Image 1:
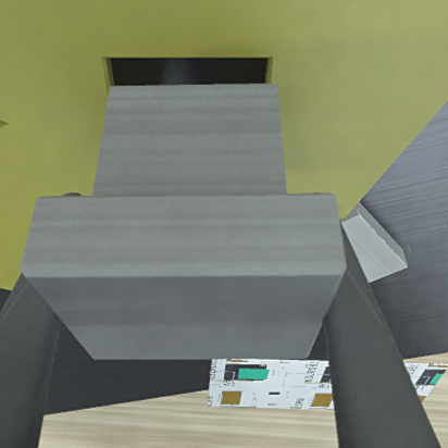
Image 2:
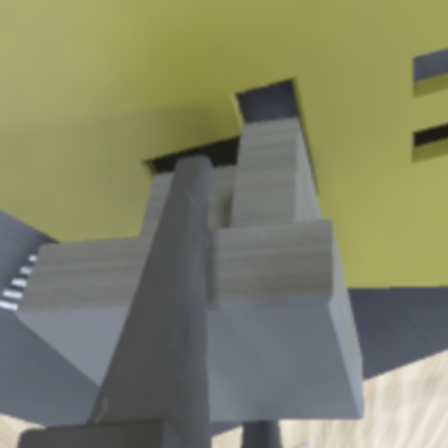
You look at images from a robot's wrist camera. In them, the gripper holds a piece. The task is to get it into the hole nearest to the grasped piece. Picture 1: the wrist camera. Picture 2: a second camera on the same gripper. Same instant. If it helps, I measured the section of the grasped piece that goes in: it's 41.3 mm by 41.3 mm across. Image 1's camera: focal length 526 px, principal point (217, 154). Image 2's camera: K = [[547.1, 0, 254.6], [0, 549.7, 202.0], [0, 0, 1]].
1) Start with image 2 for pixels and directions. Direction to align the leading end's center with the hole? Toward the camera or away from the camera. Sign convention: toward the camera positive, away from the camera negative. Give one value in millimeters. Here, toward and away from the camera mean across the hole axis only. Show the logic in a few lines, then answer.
Image 2: leading end at (236, 181), hole at (229, 162)
Image 1: leading end at (198, 132), hole at (190, 123)
Let g be the gap along the axis, d the offset away from image 2's camera, and s the offset to the right in image 2
s ≈ 0.9 mm
In image 2 it looks 5.1 mm out along the axis: 0.7 g + 0.71 d = 5.1
In image 1 it looks 2.4 mm across the axis (right is positive): 1.0 d + 0.05 s = 2.4
Solving: g = 4.9 mm, d = 2.4 mm
Answer: 2.4
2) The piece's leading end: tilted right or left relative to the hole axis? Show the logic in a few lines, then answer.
Leading end at (236, 181)
50 mm back along its center line: (214, 358)
If it were straight, that would be at (263, 352)
The difference has a component of 50.2 px left
At about 4.74 px/mm, that's 50.2 / 4.74 = 10.6 mm
Its tail end leans asin(10.6 / 50) = 12° that way, so its leading end points right
Answer: right
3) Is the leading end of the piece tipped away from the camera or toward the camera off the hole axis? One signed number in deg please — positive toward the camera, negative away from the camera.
2
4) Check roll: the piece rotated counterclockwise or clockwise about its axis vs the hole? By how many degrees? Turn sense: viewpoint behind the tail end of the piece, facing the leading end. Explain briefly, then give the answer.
Across its leading end, its midline runs from (168, 188) to (307, 173)
Matched to the hole, that would run from (168, 187) to (307, 174)
So it's rolled about 1° counterclockwise
Answer: counterclockwise, 1°
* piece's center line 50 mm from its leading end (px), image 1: (192, 308)
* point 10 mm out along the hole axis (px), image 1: (188, 146)
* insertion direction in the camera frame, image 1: [0.00, -0.67, 0.74]
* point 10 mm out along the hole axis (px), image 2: (233, 189)
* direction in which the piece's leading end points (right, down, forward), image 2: [0.07, -0.78, 0.63]
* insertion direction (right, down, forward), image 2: [-0.14, -0.74, 0.65]
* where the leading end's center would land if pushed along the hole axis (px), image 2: (234, 168)
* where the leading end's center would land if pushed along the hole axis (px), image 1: (198, 121)
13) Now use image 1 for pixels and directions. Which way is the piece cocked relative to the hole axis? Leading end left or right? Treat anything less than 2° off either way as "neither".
neither
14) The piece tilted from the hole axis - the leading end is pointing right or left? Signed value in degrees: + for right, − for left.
-1
